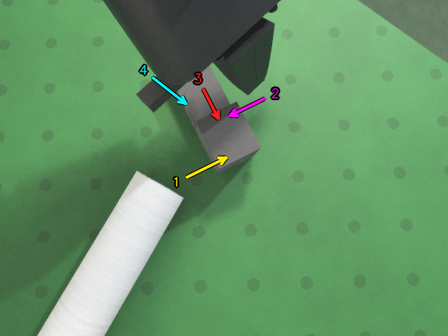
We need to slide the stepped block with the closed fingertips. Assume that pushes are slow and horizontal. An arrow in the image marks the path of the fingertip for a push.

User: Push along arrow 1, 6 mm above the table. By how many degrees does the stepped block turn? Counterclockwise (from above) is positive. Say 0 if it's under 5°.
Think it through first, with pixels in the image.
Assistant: The push goes from (186, 177) to (226, 157).
In the image, it goes mostly right.
The center of mass is at (216, 123).
The push's line passes below the center of mass.
Pushing right, below the center of mass, turns it counterclockwise.
Answer: 16
